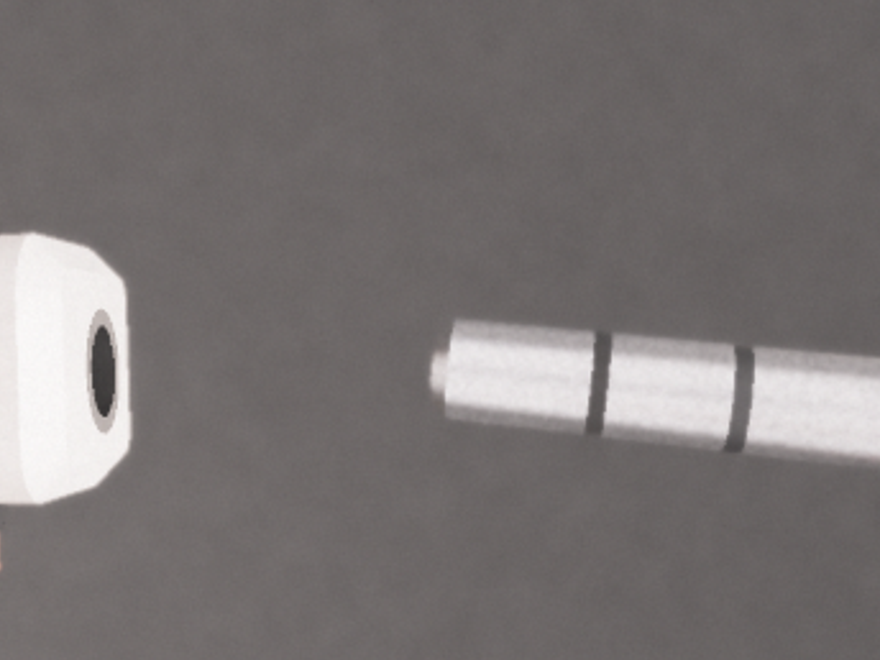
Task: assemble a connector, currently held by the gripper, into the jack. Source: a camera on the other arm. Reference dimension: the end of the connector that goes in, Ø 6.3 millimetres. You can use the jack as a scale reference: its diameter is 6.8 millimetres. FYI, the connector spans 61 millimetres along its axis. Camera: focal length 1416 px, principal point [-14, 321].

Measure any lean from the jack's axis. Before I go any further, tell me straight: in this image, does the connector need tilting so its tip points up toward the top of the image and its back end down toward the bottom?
No

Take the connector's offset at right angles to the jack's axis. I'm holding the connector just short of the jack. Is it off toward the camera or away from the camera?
It's off toward the camera.
